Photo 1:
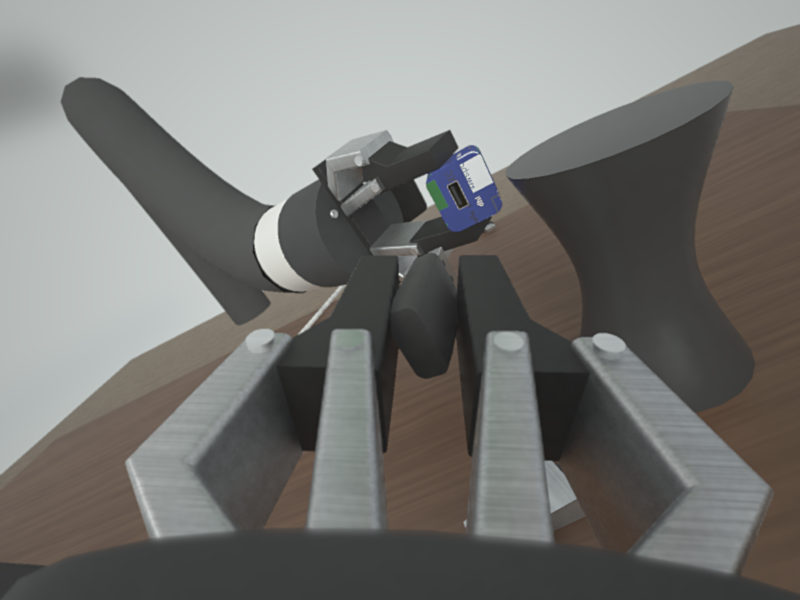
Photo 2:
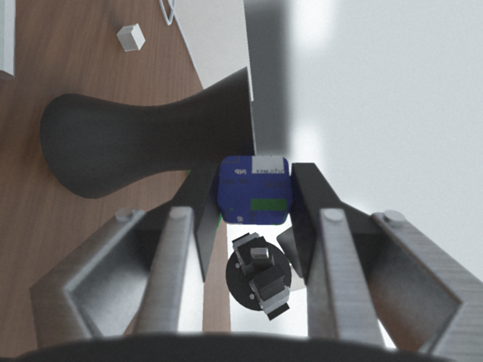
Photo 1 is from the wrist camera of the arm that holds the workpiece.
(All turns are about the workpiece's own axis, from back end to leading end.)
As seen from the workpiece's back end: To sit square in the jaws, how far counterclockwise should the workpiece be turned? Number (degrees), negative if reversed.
-28.4
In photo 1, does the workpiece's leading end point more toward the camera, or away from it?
Away
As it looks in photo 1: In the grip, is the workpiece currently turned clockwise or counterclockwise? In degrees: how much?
28.4° counterclockwise
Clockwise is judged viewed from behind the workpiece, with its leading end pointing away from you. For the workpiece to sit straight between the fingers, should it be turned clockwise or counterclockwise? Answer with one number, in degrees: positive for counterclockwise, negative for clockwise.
-28.4
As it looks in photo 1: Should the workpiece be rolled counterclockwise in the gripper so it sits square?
No
